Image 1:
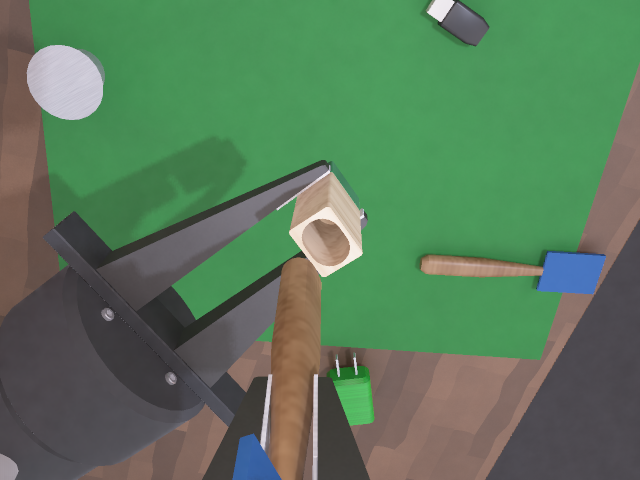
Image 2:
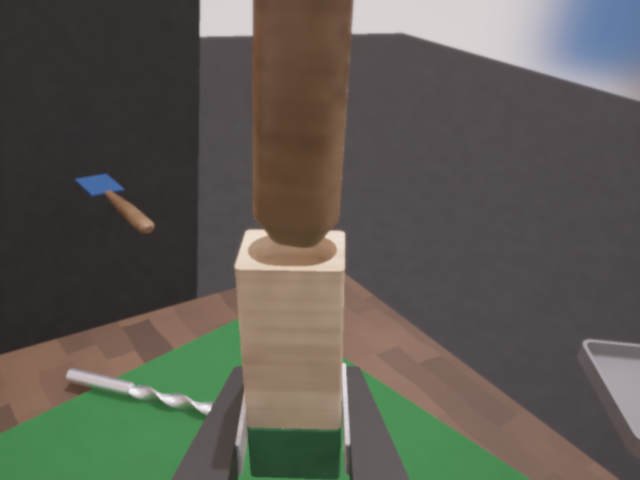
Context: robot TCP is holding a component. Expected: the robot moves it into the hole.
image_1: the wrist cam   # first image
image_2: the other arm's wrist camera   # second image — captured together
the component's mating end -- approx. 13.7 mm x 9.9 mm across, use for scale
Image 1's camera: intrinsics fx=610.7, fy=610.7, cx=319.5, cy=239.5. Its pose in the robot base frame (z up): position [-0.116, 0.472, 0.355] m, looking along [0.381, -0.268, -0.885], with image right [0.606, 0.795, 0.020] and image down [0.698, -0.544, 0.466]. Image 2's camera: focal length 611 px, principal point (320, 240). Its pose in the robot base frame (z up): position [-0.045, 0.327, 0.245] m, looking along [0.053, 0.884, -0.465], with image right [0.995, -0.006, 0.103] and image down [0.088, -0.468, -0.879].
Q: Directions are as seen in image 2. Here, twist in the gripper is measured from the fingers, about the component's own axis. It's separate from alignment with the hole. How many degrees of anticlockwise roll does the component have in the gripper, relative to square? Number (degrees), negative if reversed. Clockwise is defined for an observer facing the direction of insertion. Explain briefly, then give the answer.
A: Across its leading end, its midline runs from (271, 234) to (320, 241)
Square in the fingers, that would run from (276, 230) to (315, 246)
So it's rolled about 24° anticlockwise
Final answer: +24
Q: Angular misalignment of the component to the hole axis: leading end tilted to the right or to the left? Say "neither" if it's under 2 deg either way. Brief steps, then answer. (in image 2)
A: Leading end at (295, 238)
30 mm back along its center line: (301, 45)
If it were straight, that would be at (291, 45)
The difference has a component of 10.3 px to the right
At about 7.23 px/mm, that's 10.3 / 7.23 = 1.4 mm
Its rear end leans asin(1.4 / 30) = 3° that way, so its leading end points to the left
Final answer: left
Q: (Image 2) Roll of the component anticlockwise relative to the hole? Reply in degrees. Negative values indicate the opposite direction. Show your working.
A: Across its leading end, its midline runs from (271, 234) to (320, 241)
Matched to the hole, that would run from (270, 236) to (320, 239)
So it's rolled about 12° clockwise
Final answer: -12
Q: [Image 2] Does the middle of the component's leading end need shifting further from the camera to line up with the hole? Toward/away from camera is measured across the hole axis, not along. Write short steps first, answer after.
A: Image 2: leading end at (295, 238), hole at (292, 249)
Image 1: leading end at (302, 271), hole at (325, 242)
Let g be the gap along the axis, d the offset away from image 2's camera, and s the offset to the right in image 2
s ≈ 0.5 mm
In image 2 it looks 1.8 mm out along the axis: 0.88 g + 0.48 d = 1.8
In image 1 it looks 9.0 mm out along the axis: 0.39 g - 0.63 d + 0.67 s = 9.0
Solving: g = 7.1 mm, d = -9.3 mm
Final answer: yes
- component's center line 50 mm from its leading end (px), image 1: (294, 378)
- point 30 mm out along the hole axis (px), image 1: (322, 288)
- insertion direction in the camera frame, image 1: [0.04, -0.39, 0.92]
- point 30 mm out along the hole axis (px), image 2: (288, 81)
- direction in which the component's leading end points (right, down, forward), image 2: [-0.05, 0.89, 0.46]
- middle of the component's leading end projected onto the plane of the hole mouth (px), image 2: (296, 275)
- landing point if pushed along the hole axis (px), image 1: (303, 261)
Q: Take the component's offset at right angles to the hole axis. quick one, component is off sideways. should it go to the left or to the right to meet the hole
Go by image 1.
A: to the right
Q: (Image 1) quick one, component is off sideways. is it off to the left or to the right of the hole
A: to the left
